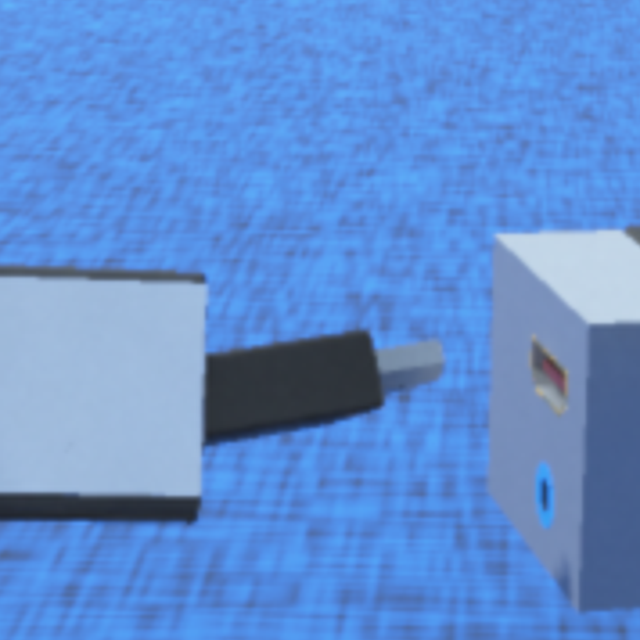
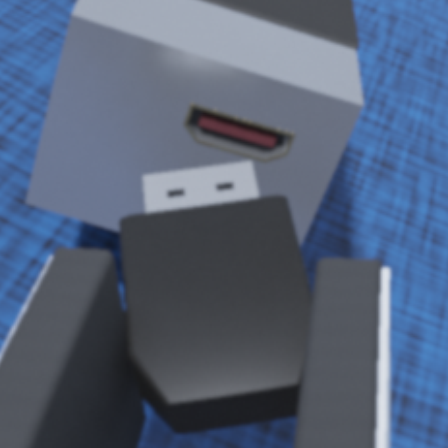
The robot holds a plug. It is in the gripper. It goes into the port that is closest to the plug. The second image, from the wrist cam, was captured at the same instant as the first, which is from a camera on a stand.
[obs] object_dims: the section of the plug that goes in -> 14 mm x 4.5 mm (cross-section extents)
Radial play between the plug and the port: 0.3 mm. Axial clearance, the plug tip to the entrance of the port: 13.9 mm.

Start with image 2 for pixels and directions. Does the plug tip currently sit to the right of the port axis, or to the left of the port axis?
Left
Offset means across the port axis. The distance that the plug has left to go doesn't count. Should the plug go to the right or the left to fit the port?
It should go to the right.
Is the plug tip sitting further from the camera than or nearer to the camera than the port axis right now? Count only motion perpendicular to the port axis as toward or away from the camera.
Nearer
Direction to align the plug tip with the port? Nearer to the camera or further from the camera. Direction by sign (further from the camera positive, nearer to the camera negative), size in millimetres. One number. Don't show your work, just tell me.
1.7
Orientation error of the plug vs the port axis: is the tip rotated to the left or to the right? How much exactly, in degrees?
10 degrees left
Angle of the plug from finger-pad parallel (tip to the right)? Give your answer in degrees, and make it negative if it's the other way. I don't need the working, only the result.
-15
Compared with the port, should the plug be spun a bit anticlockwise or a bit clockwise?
clockwise
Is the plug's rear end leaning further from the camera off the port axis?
Yes
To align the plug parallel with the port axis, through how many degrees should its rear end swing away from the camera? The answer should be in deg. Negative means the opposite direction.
-6
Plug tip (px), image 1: (422, 365)
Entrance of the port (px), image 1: (548, 377)
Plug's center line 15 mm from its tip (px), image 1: (300, 385)
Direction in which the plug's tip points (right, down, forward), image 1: [0.89, -0.16, 0.44]
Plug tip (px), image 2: (198, 180)
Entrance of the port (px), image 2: (237, 135)
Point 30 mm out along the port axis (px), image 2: (227, 277)
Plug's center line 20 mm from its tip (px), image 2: (217, 297)
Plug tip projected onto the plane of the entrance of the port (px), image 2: (206, 122)
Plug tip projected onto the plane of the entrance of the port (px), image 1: (538, 360)
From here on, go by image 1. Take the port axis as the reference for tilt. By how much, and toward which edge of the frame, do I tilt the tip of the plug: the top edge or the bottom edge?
6° toward the bottom edge
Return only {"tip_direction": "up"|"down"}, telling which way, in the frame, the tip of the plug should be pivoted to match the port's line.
{"tip_direction": "down"}
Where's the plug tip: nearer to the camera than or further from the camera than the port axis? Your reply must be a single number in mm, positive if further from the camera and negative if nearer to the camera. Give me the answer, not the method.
4.4
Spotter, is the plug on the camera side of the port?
No
